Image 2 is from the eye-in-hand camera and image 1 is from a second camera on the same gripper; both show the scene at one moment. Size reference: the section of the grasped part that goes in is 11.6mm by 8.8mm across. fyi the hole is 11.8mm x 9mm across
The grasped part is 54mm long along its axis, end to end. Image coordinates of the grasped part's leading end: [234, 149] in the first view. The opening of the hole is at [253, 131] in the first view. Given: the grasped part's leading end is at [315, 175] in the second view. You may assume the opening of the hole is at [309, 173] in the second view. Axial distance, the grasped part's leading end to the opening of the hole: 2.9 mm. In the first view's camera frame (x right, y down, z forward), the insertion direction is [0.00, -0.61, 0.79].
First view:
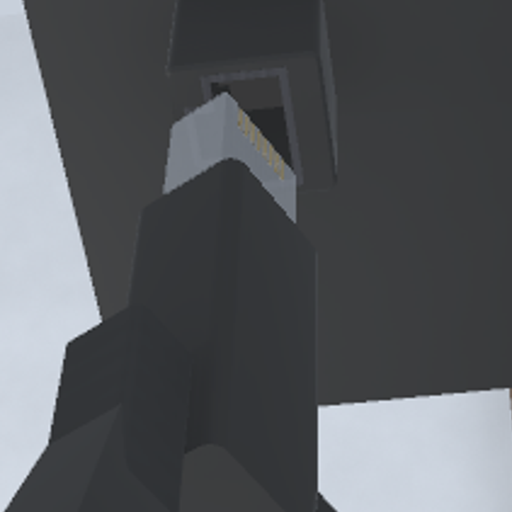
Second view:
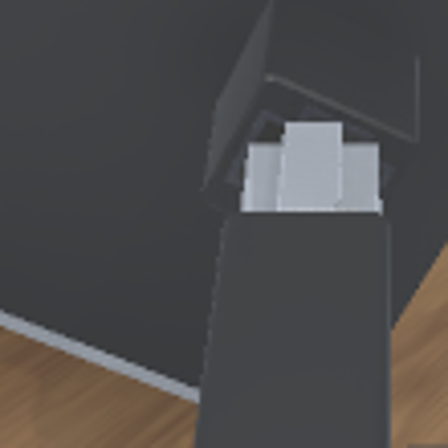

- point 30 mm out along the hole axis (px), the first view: [243, 308]
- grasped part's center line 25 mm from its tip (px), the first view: [224, 297]
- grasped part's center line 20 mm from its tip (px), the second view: [306, 300]
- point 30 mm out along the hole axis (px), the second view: [295, 367]
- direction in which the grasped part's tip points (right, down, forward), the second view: [0.00, -0.61, 0.79]
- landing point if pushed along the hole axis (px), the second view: [316, 158]
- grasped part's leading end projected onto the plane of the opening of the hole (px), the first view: [235, 134]
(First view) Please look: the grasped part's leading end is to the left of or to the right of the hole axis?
left
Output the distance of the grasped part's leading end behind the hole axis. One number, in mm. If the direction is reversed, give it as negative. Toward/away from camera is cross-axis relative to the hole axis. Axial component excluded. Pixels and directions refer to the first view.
0.5
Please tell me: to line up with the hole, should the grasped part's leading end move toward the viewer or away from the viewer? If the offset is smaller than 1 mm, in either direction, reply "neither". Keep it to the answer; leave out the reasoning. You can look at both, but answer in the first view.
neither
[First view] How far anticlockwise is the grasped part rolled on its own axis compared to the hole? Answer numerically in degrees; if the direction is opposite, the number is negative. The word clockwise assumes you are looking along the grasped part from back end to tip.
28
